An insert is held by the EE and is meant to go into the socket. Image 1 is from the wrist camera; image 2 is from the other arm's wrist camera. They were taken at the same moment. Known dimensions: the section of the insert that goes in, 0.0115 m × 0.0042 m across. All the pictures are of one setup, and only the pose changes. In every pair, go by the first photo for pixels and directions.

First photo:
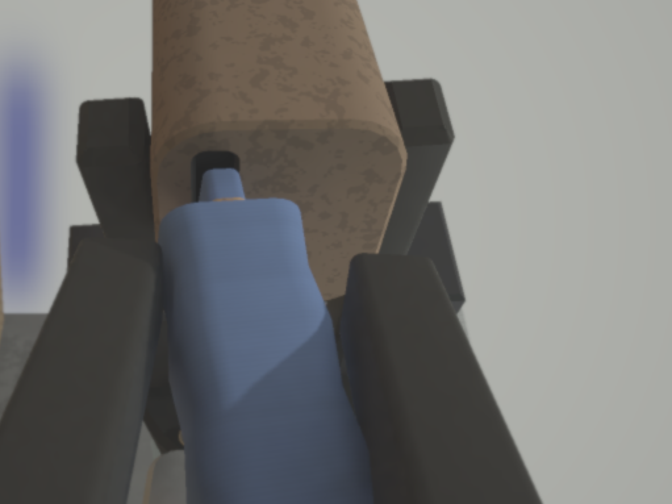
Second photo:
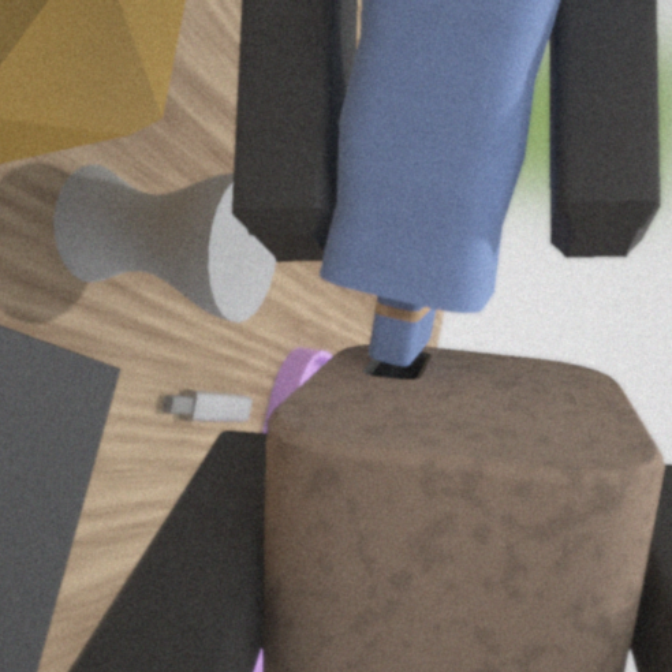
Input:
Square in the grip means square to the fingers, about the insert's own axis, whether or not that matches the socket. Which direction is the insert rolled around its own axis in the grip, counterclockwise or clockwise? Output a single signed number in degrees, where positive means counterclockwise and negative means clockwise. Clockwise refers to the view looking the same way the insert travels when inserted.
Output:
-6

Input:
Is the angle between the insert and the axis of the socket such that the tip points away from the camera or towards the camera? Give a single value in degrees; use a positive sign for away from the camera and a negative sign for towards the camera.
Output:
-5

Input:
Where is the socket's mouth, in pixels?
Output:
[214, 190]

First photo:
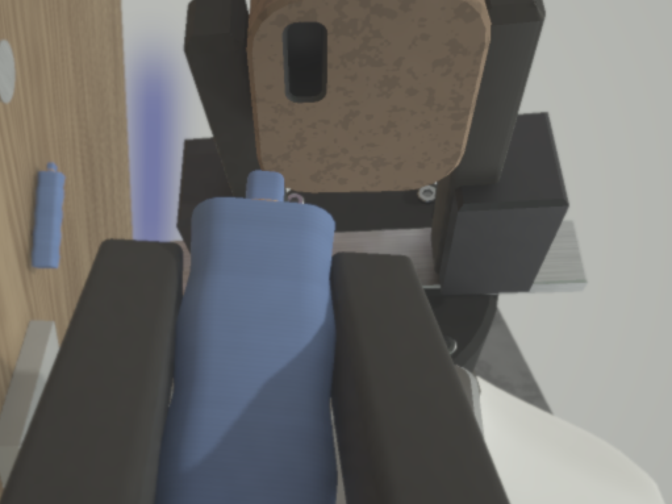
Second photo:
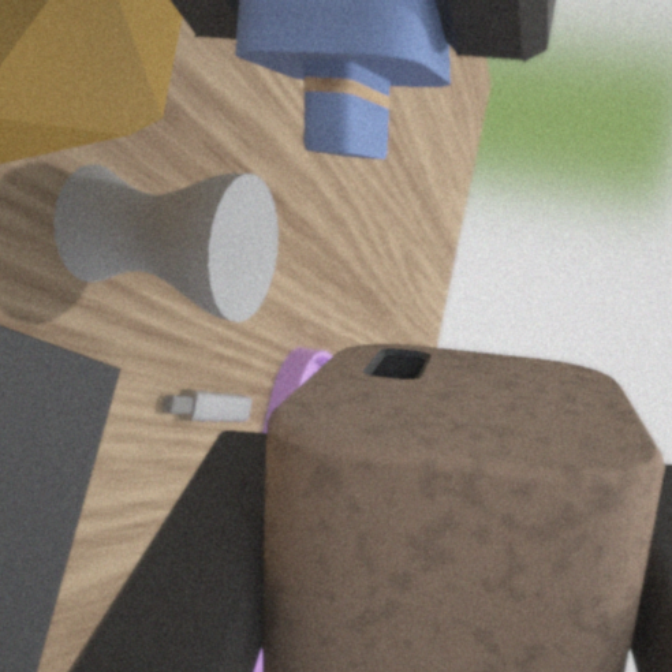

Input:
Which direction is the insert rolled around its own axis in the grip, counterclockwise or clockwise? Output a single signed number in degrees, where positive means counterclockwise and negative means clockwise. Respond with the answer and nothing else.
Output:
0

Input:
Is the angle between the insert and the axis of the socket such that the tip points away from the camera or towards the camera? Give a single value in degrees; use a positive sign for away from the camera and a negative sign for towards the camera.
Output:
0

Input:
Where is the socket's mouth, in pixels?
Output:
[305, 64]
